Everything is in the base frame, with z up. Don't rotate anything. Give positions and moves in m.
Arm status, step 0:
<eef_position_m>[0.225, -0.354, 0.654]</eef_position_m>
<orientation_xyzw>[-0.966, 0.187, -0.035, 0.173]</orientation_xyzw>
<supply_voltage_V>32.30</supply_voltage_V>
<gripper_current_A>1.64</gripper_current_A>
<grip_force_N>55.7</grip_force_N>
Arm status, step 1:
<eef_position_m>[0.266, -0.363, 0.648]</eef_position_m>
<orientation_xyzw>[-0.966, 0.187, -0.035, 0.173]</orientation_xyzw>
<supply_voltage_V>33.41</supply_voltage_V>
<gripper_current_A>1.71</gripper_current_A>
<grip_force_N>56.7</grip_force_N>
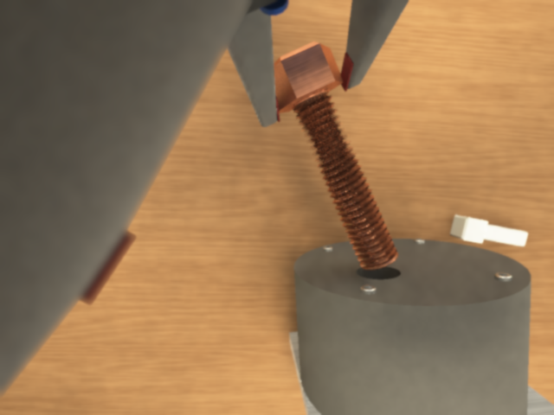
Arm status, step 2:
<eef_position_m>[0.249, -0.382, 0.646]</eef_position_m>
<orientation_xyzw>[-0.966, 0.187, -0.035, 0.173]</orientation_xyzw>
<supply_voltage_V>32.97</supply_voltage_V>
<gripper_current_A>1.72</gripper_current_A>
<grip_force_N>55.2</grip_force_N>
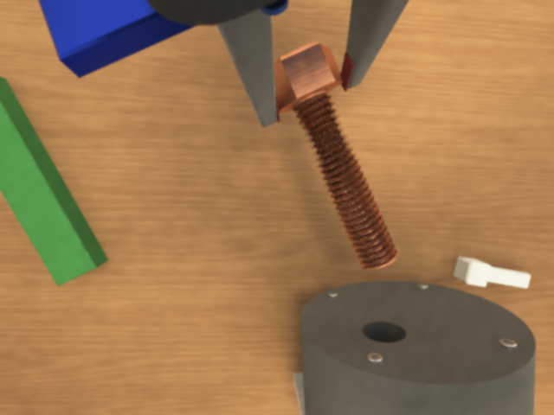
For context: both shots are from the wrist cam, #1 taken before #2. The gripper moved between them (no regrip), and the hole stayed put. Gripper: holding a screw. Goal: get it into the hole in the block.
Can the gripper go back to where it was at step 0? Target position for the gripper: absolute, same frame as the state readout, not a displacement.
[0.225, -0.354, 0.654]
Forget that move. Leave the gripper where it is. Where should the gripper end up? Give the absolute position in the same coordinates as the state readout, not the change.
[0.249, -0.382, 0.646]
